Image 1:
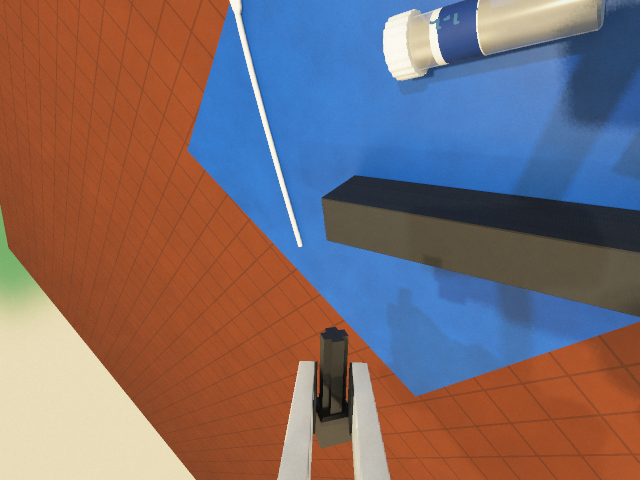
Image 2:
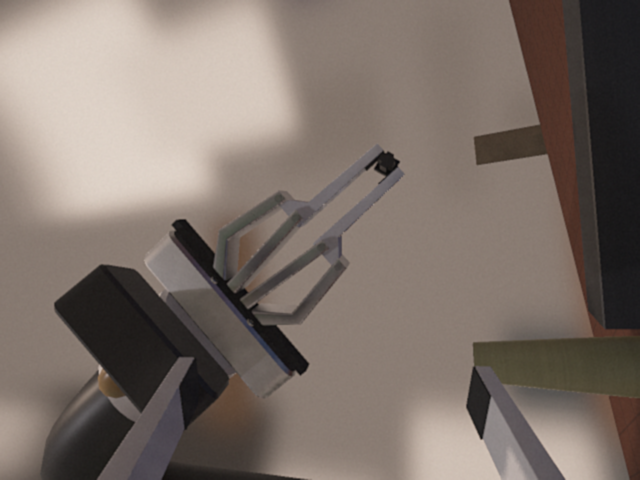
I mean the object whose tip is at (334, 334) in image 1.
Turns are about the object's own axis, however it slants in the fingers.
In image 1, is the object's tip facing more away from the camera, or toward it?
toward

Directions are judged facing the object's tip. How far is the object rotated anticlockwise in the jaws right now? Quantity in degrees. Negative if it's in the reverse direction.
18.6

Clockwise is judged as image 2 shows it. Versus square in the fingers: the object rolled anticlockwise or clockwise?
anticlockwise

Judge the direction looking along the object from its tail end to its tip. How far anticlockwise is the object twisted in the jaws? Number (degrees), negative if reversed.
-18.6

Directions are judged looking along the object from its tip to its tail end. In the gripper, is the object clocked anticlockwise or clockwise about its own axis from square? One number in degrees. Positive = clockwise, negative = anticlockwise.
-18.6
